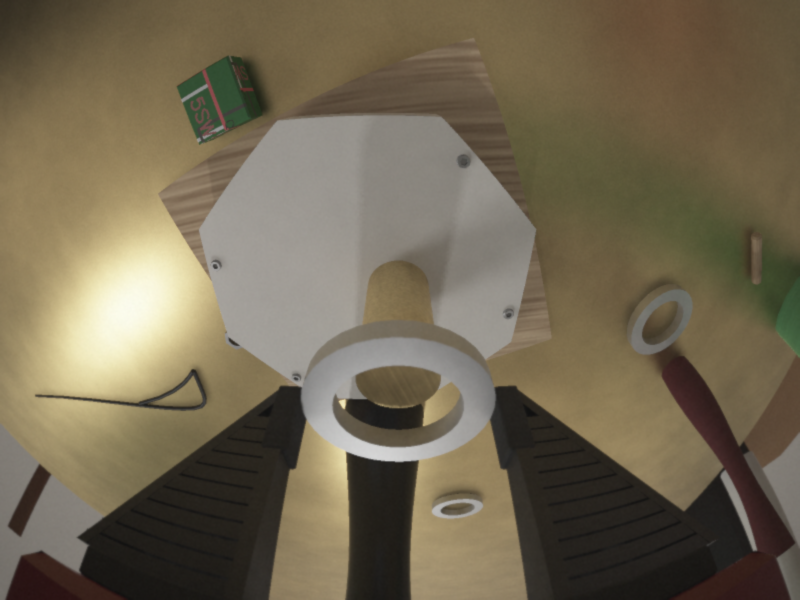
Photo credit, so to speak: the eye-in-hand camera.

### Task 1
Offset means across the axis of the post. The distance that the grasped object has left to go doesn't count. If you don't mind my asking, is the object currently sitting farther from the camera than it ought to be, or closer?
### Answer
closer
